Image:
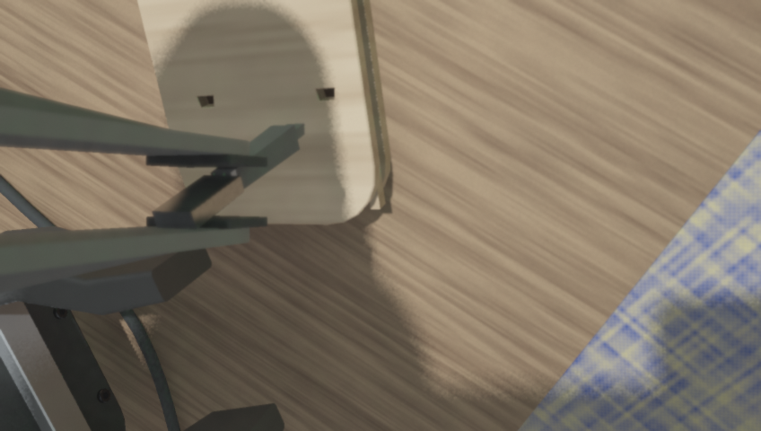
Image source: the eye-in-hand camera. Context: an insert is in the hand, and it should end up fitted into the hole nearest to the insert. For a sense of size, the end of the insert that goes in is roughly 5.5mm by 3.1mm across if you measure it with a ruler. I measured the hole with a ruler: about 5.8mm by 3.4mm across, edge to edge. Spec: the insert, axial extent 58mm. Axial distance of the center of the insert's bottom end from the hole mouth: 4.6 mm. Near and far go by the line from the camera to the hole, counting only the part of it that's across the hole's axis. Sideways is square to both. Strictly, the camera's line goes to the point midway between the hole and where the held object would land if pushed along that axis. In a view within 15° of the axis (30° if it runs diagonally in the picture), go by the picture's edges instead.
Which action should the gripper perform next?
Tilt the insert's rear end 3° toward the top of the picture and 4° nearer to the camera, pivoting on its tip. Shift the insert 0.39 cm toward the top of the picture and 0.90 cm nearer to the camera. Then push it straight in.
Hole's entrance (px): (325, 94)
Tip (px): (301, 125)
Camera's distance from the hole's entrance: 20.3 cm
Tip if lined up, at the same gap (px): (318, 98)
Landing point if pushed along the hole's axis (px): (308, 121)
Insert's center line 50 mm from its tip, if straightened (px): (198, 188)
